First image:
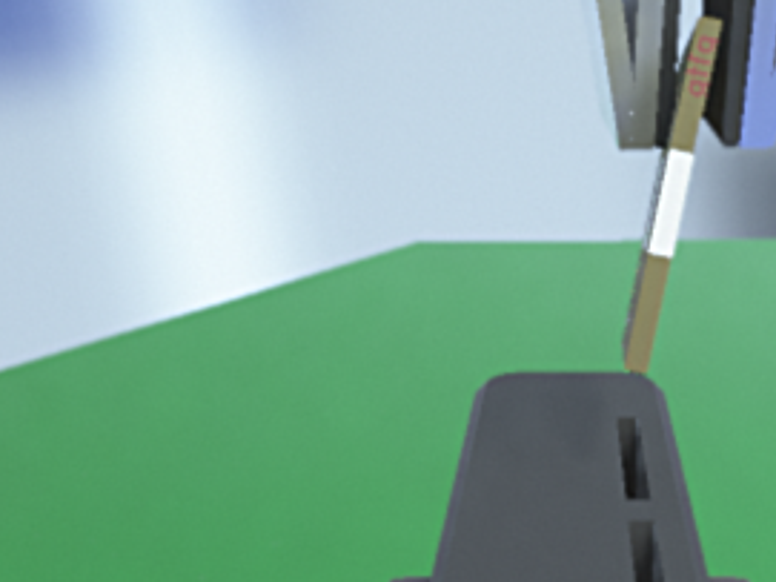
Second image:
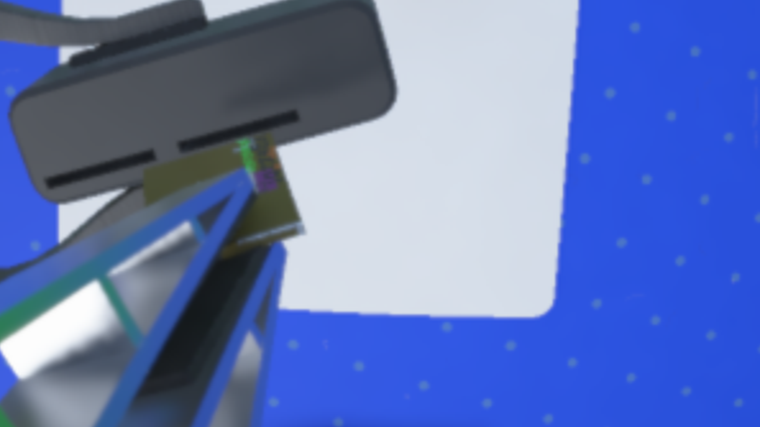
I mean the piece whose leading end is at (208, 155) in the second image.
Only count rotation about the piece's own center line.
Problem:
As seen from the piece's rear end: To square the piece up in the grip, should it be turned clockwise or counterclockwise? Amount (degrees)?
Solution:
10° counterclockwise
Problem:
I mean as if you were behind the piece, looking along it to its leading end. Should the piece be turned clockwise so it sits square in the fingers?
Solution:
no
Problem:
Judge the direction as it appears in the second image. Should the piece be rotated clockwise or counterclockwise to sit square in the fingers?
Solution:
counterclockwise
